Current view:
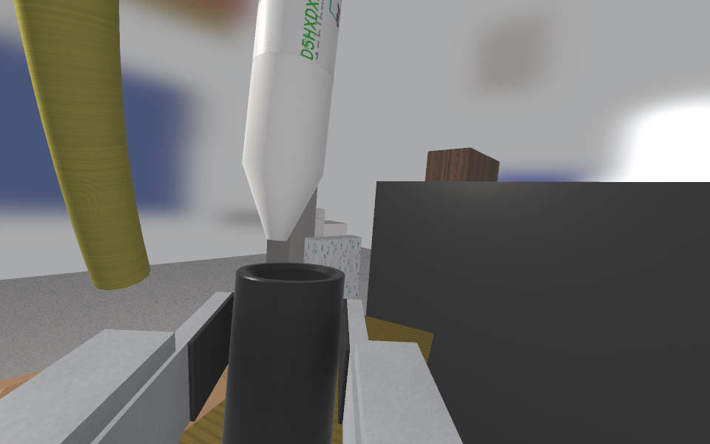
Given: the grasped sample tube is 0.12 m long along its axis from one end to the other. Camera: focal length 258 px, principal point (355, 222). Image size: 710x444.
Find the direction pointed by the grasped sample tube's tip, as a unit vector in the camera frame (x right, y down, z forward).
[-0.11, 0.99, 0.01]

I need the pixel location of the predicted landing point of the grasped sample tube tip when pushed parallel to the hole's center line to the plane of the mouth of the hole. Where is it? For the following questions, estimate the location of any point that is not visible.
(274, 269)

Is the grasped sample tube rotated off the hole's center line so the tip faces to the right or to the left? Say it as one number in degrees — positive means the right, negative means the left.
-1

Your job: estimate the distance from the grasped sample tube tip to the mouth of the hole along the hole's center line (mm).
11

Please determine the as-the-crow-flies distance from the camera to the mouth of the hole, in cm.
10.0 cm

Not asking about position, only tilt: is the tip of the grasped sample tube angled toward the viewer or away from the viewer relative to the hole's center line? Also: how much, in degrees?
1 degree away

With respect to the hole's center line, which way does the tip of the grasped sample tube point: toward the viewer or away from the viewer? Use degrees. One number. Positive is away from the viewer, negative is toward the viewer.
1

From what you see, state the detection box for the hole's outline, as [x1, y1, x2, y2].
[250, 263, 332, 279]

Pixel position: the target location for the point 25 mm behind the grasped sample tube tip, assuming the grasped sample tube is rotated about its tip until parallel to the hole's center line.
(282, 171)

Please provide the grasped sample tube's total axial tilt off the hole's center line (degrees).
2
